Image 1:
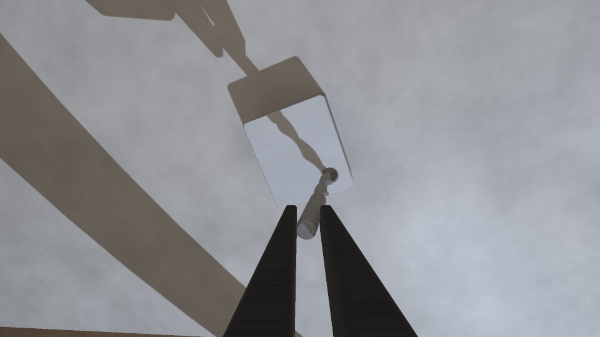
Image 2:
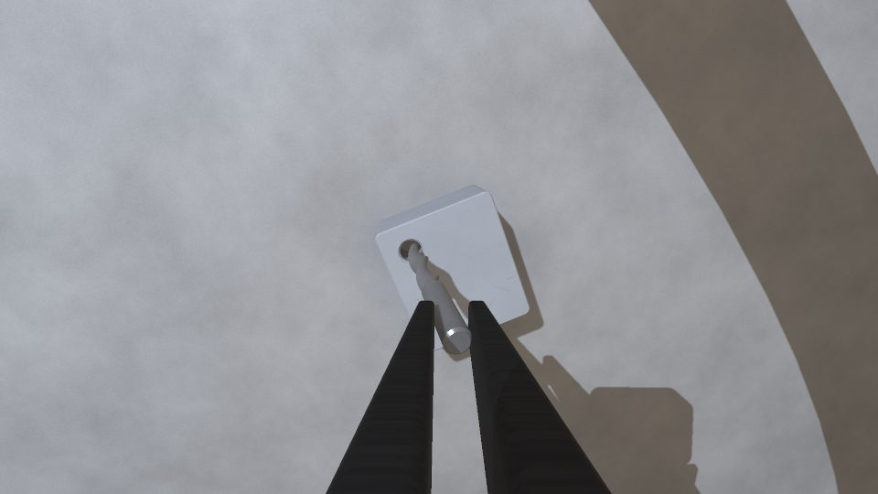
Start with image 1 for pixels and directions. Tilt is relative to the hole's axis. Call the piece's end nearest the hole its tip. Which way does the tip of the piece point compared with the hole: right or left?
Right
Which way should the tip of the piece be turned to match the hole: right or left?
Left
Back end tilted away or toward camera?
toward
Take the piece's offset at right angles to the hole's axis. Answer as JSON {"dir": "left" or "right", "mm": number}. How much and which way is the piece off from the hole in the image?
{"dir": "left", "mm": 1.5}
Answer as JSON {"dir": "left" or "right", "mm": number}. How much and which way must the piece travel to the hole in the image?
{"dir": "right", "mm": 1.5}
